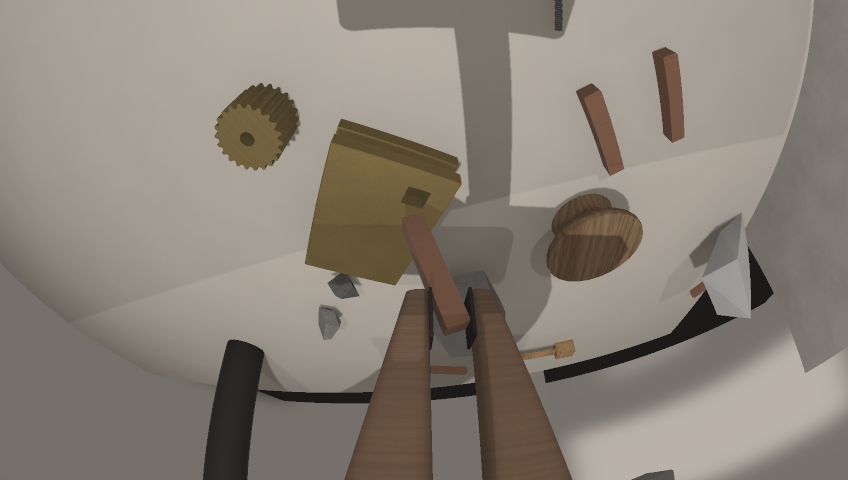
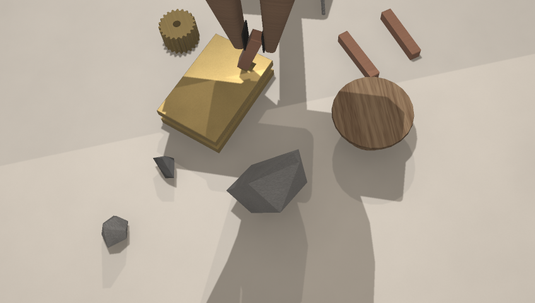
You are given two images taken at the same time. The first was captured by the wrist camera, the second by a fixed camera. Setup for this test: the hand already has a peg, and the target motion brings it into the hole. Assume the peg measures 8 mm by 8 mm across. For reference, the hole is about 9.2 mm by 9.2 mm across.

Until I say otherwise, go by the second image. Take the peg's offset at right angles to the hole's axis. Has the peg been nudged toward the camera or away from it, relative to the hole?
Toward it
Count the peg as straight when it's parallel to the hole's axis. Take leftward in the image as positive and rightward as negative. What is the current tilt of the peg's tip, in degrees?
15.9°
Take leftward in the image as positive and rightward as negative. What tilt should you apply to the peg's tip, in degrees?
-15.9°
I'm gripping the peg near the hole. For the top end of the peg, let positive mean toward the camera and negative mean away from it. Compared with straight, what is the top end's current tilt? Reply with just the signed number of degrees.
12.7
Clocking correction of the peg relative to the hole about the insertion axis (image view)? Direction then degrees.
CW 21.0 deg
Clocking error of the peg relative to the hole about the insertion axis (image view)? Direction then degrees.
CCW 21.0 deg
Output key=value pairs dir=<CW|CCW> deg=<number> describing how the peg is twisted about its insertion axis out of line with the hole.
dir=CCW deg=21.0
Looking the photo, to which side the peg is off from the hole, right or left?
Left
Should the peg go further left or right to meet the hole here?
right
